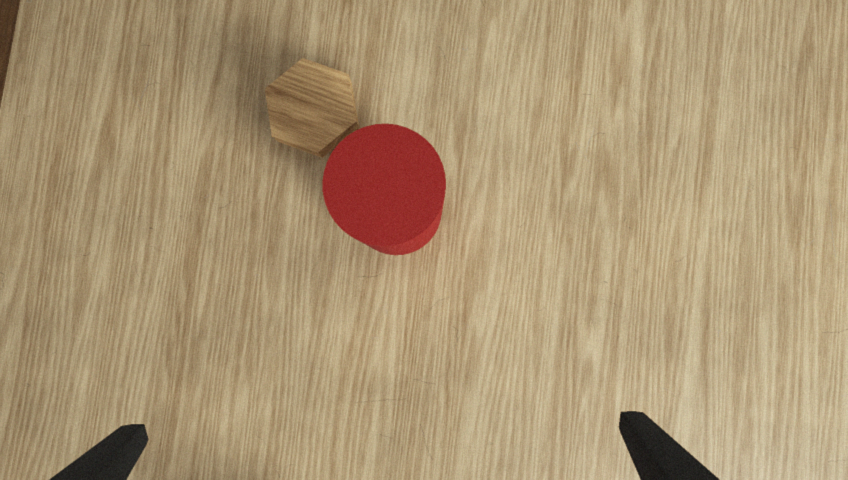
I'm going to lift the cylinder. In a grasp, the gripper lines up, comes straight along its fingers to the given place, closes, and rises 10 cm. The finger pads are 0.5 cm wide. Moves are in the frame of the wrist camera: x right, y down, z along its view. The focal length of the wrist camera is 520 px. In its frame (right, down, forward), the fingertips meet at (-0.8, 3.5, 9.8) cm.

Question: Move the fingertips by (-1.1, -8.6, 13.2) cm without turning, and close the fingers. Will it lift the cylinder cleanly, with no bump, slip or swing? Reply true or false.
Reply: false

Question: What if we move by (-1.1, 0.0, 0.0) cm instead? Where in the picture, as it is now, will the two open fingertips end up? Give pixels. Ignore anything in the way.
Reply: (87, 432) and (559, 419)

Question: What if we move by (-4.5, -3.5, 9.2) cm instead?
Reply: (156, 243) and (399, 235)

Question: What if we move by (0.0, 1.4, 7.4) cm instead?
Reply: (265, 392) and (535, 385)

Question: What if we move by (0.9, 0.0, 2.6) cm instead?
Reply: (244, 391) and (616, 381)

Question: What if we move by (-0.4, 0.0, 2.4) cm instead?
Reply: (186, 394) and (565, 383)

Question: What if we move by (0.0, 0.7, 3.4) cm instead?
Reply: (218, 410) and (568, 401)
